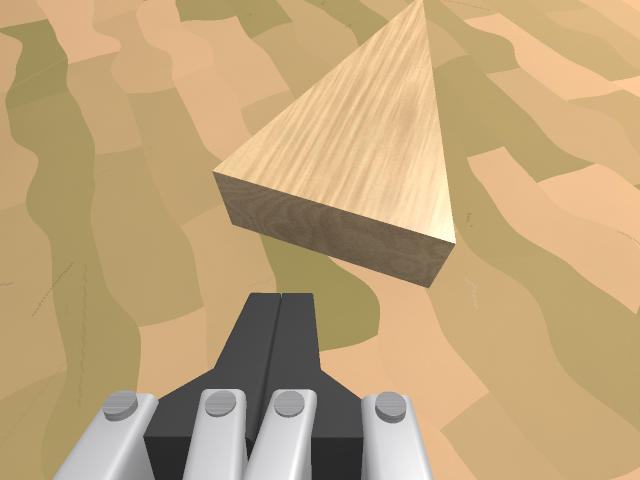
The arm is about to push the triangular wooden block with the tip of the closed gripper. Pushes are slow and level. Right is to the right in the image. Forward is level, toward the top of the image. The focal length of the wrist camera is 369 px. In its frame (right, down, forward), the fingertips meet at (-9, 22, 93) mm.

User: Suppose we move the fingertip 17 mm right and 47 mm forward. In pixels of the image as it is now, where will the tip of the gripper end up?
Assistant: (344, 180)

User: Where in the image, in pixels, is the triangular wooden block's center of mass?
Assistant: (364, 144)

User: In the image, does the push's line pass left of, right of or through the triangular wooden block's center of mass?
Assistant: Through it

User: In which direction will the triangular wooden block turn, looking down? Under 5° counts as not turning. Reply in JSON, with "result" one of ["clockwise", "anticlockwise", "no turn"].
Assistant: {"result": "no turn"}
